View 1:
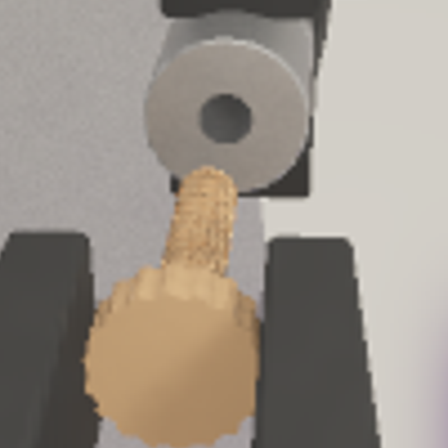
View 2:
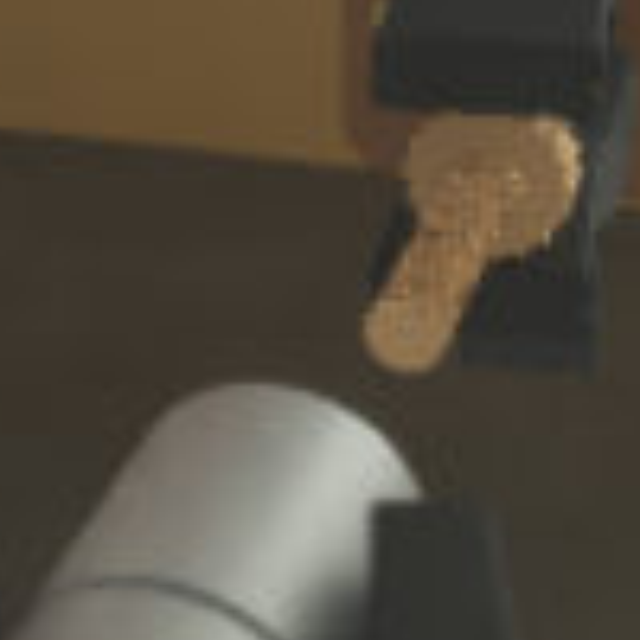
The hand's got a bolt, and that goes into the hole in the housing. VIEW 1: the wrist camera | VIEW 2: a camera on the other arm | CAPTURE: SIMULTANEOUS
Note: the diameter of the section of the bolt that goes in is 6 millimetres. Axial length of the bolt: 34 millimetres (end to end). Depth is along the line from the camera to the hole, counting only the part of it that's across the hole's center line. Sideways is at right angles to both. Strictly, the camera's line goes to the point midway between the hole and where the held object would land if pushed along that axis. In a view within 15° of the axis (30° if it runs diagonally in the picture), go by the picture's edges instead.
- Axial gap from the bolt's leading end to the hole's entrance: 25 mm
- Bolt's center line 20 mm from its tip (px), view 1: [189, 291]
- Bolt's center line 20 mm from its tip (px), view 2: [464, 223]
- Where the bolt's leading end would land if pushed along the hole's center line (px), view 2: [306, 519]
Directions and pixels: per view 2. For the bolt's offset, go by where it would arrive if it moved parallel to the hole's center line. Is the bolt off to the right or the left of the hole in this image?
The right
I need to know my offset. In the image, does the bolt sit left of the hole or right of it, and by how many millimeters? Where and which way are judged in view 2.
Right of it, 2 mm
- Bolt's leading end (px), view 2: [403, 337]
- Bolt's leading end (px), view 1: [208, 194]
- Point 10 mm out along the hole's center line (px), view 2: [324, 435]
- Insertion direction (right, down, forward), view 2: [-0.26, 0.59, -0.76]
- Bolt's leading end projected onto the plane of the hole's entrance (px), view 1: [225, 105]
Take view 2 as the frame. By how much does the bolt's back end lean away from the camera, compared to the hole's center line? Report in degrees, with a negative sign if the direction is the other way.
0
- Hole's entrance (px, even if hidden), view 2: [279, 516]
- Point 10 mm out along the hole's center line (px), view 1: [219, 152]
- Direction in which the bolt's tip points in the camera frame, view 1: [-0.01, -0.53, 0.85]
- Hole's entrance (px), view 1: [225, 119]
